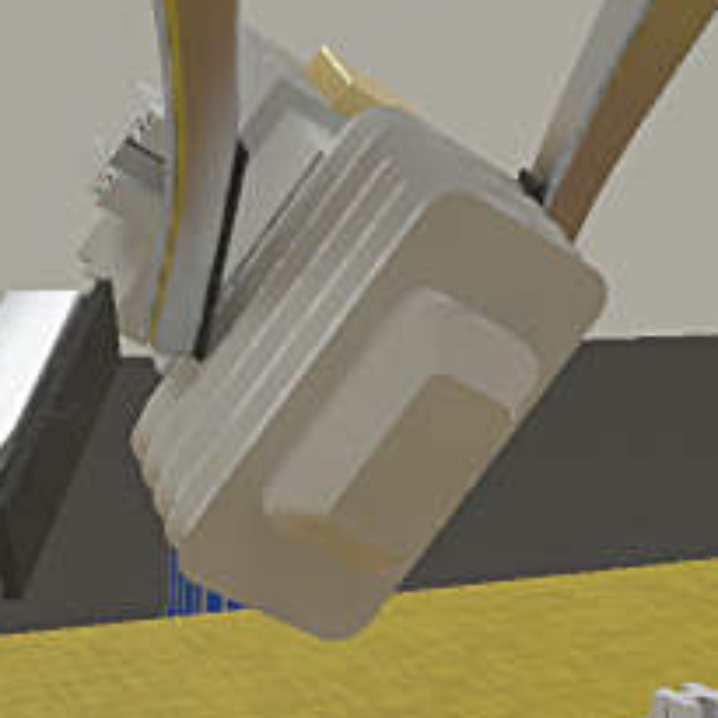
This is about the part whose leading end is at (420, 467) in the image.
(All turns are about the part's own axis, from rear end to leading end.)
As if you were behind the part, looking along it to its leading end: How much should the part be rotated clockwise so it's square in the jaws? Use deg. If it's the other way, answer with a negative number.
24
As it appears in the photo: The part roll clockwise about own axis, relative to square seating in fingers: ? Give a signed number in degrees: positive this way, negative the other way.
24
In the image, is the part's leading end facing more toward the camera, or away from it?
toward
